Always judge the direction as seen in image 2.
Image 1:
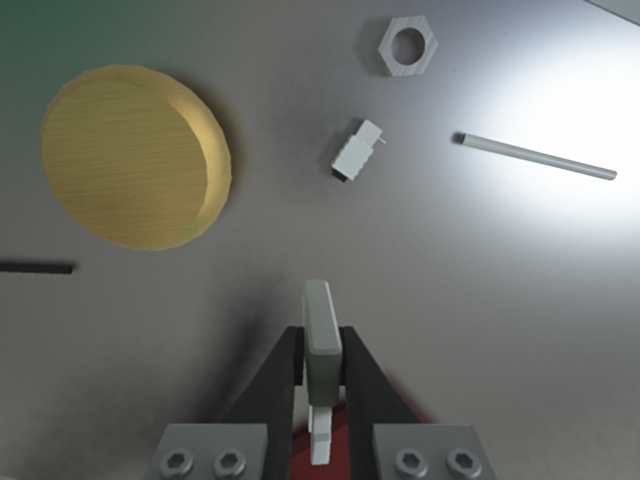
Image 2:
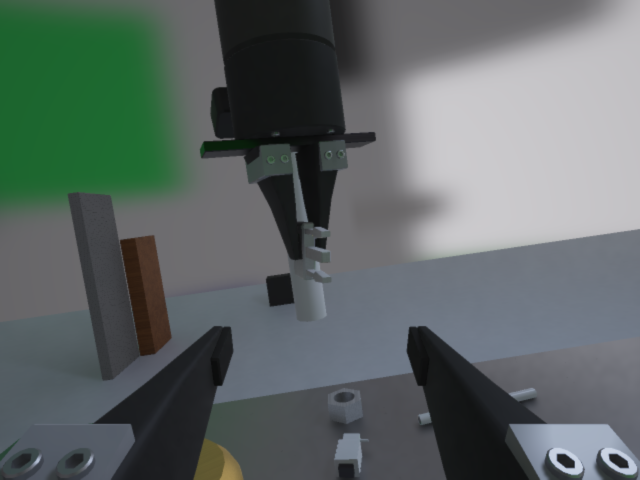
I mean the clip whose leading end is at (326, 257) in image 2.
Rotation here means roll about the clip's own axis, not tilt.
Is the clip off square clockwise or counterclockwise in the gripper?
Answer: Clockwise
